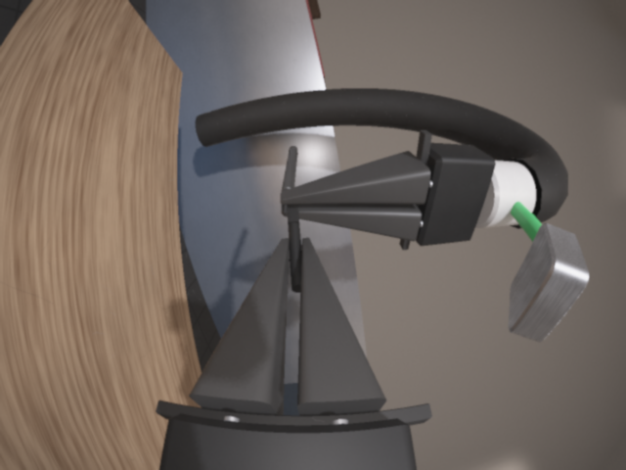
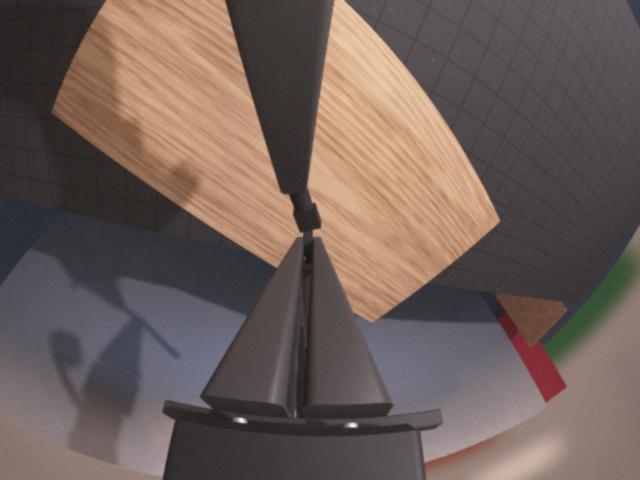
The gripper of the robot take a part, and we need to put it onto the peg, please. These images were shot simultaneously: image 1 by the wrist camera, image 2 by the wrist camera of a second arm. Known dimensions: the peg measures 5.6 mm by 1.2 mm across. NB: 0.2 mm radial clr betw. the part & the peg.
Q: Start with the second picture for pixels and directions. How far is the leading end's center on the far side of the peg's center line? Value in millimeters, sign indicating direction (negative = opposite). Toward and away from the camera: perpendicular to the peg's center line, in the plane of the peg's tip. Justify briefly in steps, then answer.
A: The second picture: leading end at [310, 227], peg at [307, 228]
The first picture: leading end at [293, 214], peg at [284, 213]
Let g be the gap along the axis, d the offset away from the second picture's camera, and s the offset to the right in the second picture
s ≈ 1.7 mm
In the second picture it looks 0.7 mm out along the axis: 0.86 g + 0.51 d = 0.7
In the first picture it looks 5.3 mm across the axis (right is positive): -0.97 d - 0.25 s = 5.3
Solving: g = 4.3 mm, d = -5.9 mm
=> -5.9
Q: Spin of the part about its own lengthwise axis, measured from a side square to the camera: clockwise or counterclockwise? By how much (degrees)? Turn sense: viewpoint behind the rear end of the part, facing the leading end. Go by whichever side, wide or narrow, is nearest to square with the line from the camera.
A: clockwise, 13°
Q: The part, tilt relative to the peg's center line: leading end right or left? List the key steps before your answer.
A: Leading end at [310, 227]
10 mm back along its center line: [305, 211]
If it were straight, that would be at [310, 209]
The difference has a component of 5.1 px left
At about 2.01 px/mm, that's 5.1 / 2.01 = 2.5 mm
Its rear end leans asin(2.5 / 10) = 14° that way, so its leading end points right
=> right
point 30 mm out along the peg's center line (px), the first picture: [281, 241]
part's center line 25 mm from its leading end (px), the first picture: [295, 245]
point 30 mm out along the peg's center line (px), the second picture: [305, 176]
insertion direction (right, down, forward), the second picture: [0.02, 0.84, 0.55]
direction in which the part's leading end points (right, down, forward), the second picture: [0.27, 0.76, 0.59]
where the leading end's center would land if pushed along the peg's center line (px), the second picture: [311, 234]
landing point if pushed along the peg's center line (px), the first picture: [293, 210]
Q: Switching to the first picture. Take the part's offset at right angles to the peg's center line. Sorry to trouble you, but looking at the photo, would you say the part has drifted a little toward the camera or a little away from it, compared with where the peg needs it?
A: toward
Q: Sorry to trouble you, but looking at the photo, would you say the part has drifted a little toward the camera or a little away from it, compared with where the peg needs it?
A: toward
